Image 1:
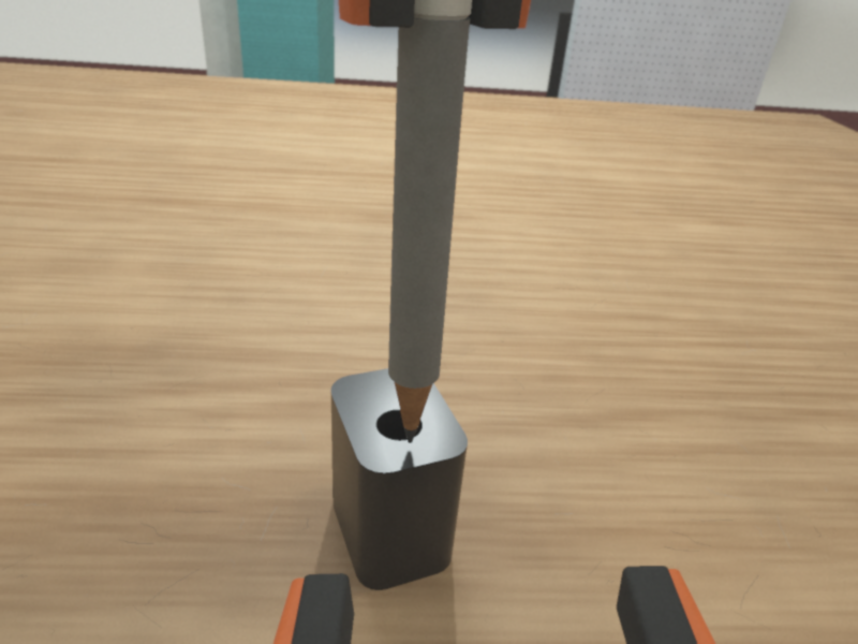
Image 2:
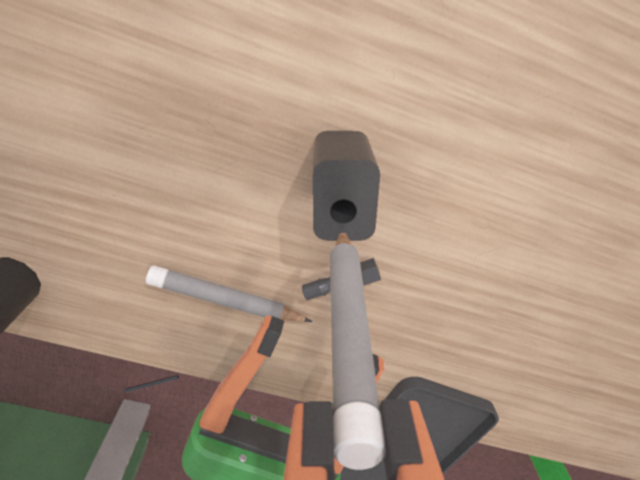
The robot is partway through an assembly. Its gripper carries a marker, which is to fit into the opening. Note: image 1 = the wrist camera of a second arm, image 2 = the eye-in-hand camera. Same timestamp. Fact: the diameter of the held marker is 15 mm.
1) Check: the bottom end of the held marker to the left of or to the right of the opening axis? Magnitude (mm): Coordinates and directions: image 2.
left, 1.8 mm

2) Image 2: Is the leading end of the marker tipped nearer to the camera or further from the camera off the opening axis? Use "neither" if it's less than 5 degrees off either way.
neither

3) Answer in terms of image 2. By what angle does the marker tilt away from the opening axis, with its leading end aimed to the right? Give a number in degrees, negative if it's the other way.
1

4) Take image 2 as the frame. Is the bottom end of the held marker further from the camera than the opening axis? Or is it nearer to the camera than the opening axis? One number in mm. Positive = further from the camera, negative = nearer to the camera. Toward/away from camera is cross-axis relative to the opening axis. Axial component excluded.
10.7

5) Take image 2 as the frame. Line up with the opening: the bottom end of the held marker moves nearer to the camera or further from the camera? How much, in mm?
nearer, 10.7 mm
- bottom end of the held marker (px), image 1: [410, 441]
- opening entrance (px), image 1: [399, 424]
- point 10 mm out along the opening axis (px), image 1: [400, 401]
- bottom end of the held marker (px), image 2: [342, 230]
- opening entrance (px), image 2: [343, 211]
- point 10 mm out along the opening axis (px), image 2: [344, 219]
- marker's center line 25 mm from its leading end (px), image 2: [344, 253]
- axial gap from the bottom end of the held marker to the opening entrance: 2.3 mm
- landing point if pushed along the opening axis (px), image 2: [342, 228]
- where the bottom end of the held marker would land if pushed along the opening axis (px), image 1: [409, 447]

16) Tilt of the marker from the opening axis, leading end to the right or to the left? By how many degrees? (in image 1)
right, 1 degree
